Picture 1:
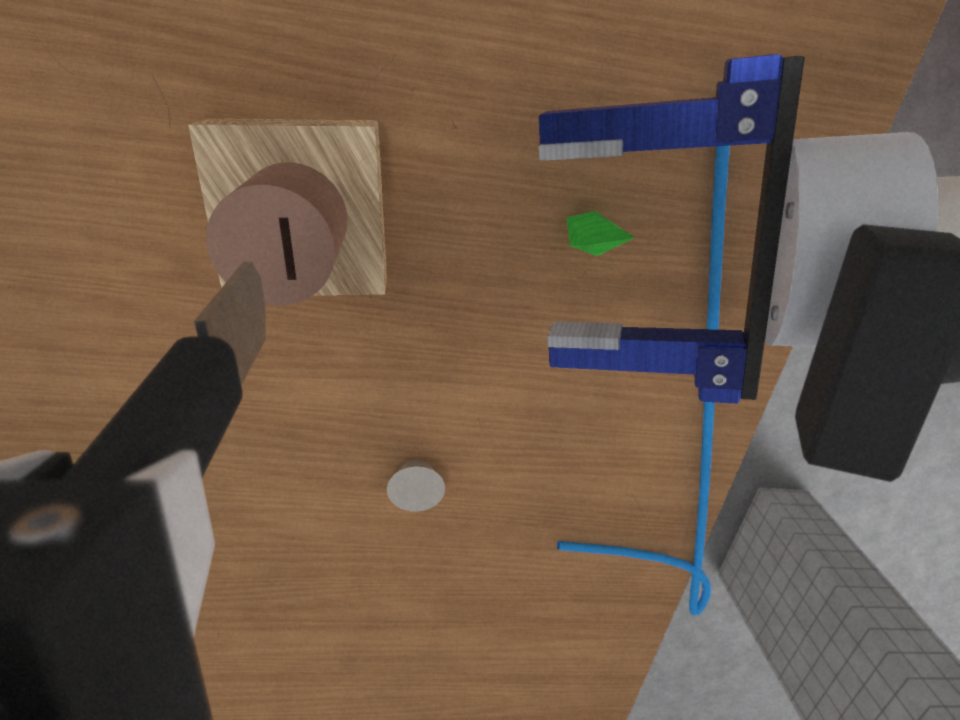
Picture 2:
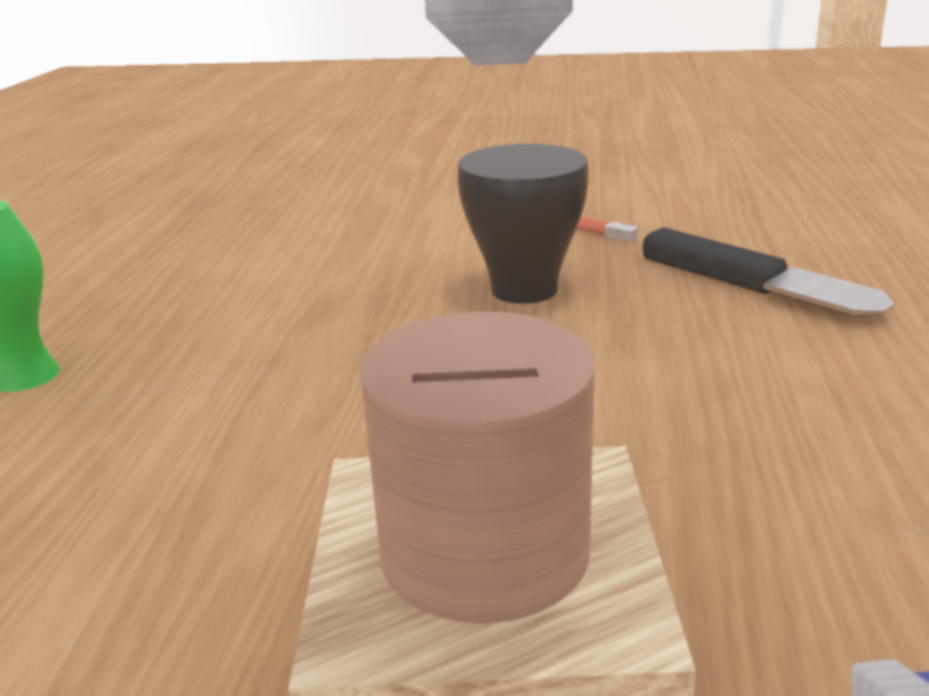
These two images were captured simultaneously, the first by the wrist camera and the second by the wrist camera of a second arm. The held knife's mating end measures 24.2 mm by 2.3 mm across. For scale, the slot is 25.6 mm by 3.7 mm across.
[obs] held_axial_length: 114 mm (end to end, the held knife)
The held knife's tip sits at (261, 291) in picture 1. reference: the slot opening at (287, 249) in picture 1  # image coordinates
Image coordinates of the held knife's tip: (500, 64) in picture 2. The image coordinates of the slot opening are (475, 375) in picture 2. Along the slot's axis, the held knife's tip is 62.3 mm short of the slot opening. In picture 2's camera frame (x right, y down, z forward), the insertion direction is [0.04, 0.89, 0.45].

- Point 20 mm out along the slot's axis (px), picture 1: (277, 266)
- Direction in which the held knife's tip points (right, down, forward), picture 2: [0.04, 0.89, 0.45]

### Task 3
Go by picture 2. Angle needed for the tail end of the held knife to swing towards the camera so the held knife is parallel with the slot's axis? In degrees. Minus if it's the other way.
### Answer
0.2

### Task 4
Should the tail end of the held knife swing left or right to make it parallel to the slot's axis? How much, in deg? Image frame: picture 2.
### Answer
0.0 deg
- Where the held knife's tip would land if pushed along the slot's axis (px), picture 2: (508, 386)
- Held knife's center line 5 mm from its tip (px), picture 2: (499, 33)

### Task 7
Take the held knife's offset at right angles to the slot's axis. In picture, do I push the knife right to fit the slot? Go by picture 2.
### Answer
No
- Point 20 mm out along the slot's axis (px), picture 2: (471, 285)
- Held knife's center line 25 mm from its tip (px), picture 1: (238, 327)

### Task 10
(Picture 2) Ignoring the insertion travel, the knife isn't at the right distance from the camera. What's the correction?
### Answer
Move it farther from the camera.

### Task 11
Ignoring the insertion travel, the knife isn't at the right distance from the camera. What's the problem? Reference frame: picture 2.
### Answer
It's too close to the camera.
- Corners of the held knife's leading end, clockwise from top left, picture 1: (257, 278), (261, 278), (265, 305), (261, 305)
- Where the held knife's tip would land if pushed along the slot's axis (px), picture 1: (298, 233)

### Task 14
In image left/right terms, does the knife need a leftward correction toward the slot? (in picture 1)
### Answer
Yes
